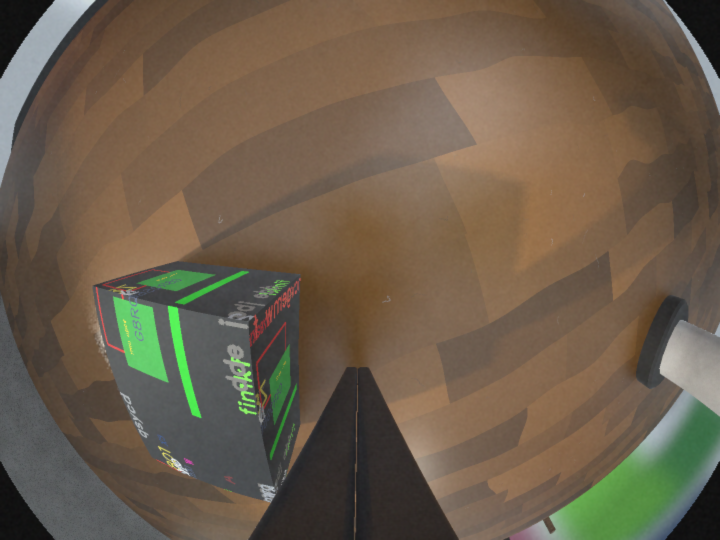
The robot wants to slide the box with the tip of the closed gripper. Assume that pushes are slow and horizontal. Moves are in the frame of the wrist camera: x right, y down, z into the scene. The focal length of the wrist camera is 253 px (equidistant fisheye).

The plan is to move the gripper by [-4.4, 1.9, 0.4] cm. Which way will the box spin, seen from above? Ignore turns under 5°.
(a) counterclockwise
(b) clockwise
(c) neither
b
